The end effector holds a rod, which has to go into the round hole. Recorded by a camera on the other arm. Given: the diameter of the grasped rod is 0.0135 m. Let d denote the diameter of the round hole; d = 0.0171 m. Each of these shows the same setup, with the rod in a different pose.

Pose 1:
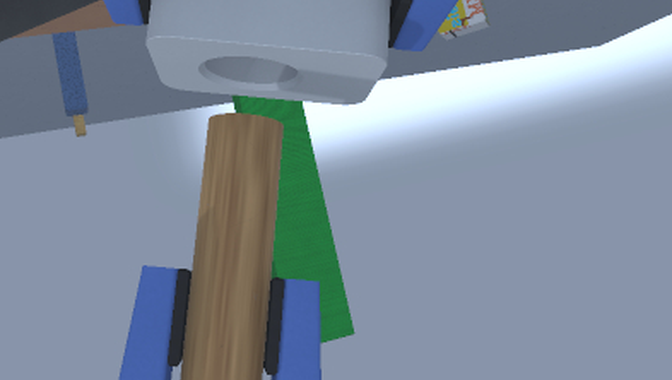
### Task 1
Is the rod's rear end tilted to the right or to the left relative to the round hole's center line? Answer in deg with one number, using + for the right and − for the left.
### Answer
0.0
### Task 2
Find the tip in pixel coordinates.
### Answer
(246, 123)
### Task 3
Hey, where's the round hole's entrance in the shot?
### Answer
(250, 74)
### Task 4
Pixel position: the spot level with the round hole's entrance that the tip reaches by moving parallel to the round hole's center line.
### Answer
(250, 74)
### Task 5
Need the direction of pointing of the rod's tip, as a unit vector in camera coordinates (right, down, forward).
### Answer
[0.09, -0.97, 0.22]

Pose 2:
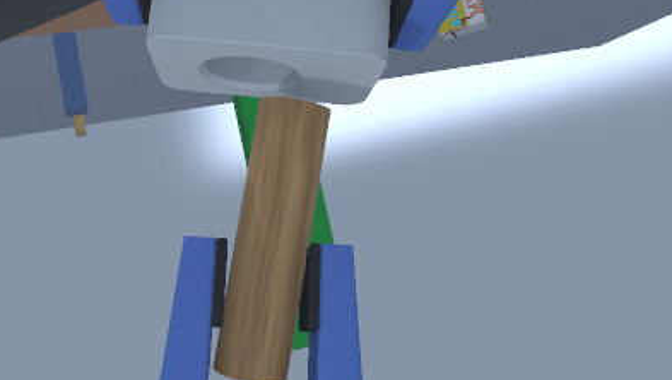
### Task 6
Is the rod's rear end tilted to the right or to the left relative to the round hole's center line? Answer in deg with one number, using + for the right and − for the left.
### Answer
-4.7
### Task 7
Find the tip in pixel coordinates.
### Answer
(295, 104)
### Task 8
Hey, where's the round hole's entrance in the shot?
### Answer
(250, 74)
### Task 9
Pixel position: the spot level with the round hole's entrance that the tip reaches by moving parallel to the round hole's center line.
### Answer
(296, 86)
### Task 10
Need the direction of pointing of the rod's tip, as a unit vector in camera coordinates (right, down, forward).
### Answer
[0.17, -0.98, 0.10]

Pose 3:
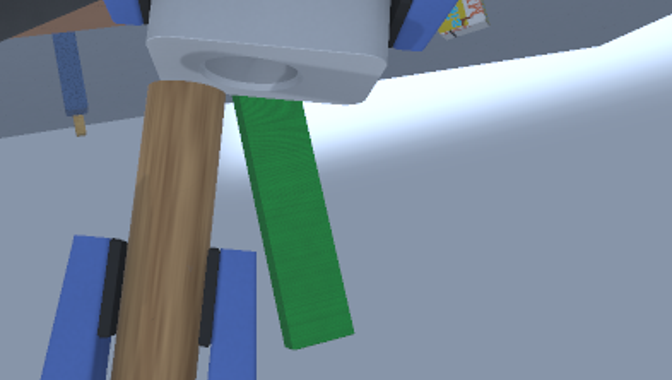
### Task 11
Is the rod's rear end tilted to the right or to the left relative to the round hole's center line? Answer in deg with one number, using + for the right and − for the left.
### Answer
0.0
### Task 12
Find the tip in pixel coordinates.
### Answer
(187, 91)
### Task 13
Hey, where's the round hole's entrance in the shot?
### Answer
(250, 74)
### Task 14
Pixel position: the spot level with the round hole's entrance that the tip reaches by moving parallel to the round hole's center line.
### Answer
(190, 61)
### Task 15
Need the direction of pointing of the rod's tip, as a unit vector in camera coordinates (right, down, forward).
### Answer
[0.09, -0.98, 0.19]

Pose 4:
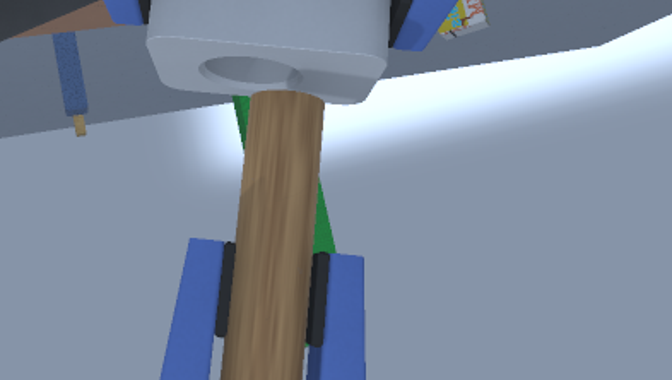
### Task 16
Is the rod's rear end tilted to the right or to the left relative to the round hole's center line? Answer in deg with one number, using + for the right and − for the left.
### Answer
-0.7
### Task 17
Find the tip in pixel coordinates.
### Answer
(287, 101)
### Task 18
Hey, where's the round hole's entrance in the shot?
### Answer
(250, 74)
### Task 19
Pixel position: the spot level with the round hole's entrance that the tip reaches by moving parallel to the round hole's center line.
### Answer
(289, 78)
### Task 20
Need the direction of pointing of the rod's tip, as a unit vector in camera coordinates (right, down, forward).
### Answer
[0.10, -0.97, 0.22]

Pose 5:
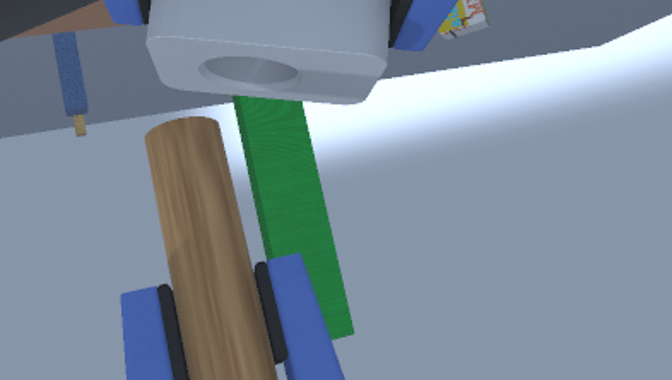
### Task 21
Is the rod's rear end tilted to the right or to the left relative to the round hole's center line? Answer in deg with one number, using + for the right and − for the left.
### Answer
+17.6
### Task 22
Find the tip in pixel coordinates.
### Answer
(182, 132)
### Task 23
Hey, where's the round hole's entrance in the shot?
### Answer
(250, 74)
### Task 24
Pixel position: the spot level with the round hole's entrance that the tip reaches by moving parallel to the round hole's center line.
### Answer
(189, 68)
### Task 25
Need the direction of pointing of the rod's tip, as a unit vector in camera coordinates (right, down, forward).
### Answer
[-0.23, -0.91, 0.34]

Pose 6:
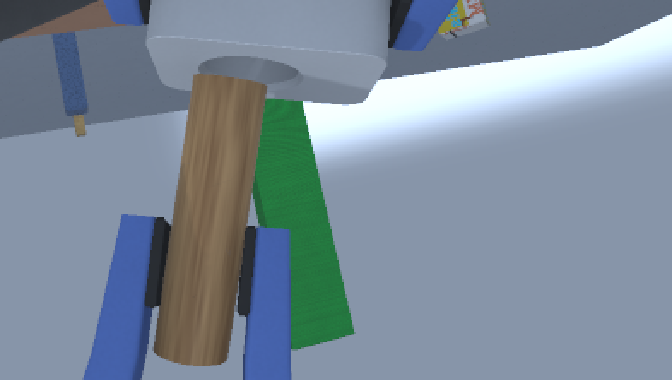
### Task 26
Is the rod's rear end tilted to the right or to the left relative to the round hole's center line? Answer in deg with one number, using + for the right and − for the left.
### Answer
-2.6
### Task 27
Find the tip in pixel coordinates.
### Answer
(230, 80)
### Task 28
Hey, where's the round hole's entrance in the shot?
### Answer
(250, 74)
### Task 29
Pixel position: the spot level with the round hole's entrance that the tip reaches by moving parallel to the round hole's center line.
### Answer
(231, 72)
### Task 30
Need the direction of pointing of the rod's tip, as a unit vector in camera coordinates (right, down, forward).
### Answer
[0.14, -0.99, 0.02]

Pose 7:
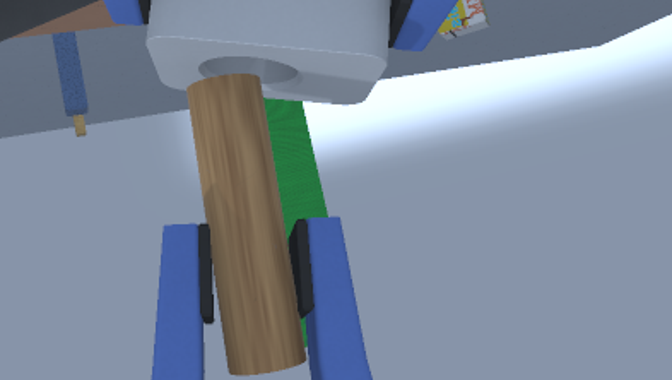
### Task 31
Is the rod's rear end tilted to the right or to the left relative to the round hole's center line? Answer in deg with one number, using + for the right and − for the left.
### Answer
+14.6
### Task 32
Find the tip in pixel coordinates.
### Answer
(223, 84)
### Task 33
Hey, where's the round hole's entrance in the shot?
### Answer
(250, 74)
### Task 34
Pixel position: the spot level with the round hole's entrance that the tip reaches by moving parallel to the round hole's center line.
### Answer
(224, 72)
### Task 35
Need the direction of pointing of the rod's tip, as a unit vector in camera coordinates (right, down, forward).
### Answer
[-0.16, -0.98, 0.15]

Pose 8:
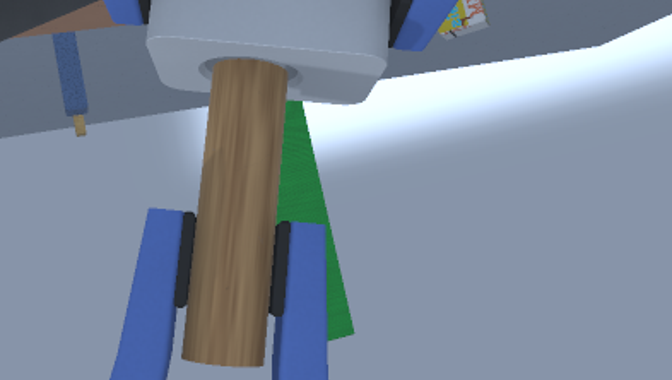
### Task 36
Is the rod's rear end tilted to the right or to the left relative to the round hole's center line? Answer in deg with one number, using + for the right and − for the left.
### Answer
0.0
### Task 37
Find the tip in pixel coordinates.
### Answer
(250, 71)
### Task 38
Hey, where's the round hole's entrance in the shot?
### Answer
(250, 74)
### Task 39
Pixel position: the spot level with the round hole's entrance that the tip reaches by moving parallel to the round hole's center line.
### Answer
(250, 70)
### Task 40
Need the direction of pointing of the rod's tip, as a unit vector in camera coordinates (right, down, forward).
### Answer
[0.09, -0.97, 0.22]
